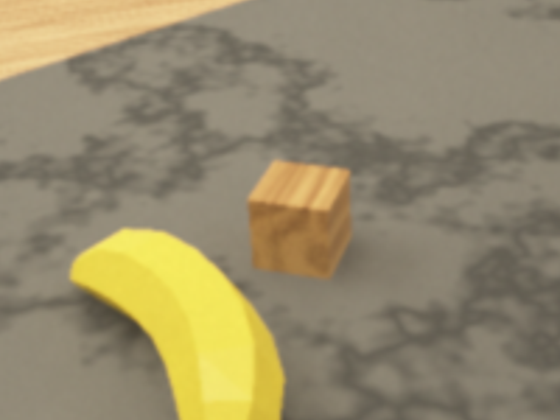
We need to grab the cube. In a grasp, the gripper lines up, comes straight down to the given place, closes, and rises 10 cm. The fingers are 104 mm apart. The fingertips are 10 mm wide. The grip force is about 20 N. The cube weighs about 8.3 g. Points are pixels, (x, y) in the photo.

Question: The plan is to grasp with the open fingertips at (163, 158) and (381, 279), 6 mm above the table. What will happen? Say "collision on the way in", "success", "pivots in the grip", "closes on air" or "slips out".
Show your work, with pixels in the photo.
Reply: Way in: clear.
The fingers overlap it by 18 mm from their tips.
Width at the pads: 27 mm
Once gripped, the pads press on it about 10° from head-on.
Weight: about 8.3 g
Center of mass: (301, 219), 1 mm horizontally from the middle of where it's gripped
The pads can hold that.
Answer: success
